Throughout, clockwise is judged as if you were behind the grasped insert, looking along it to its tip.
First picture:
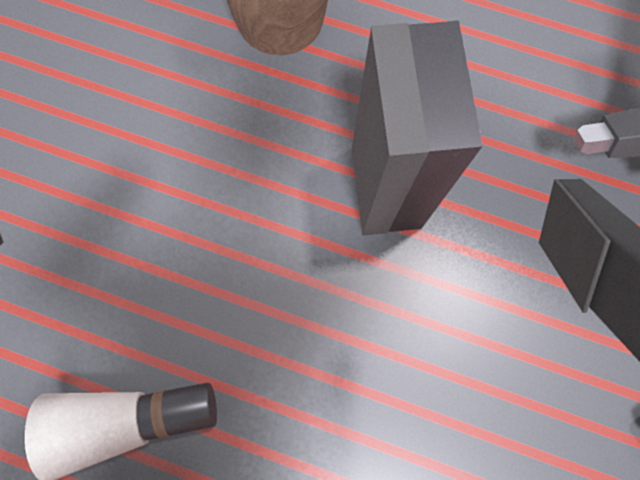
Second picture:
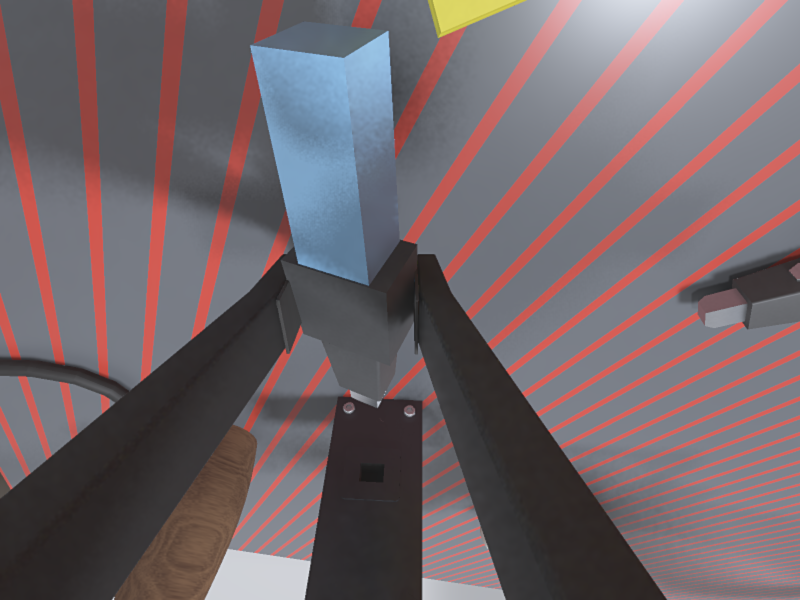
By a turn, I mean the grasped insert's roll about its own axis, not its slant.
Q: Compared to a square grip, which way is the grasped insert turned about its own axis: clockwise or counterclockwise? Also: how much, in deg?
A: Clockwise, 23 degrees

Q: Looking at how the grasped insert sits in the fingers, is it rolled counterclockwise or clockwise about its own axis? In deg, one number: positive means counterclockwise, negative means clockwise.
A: -23
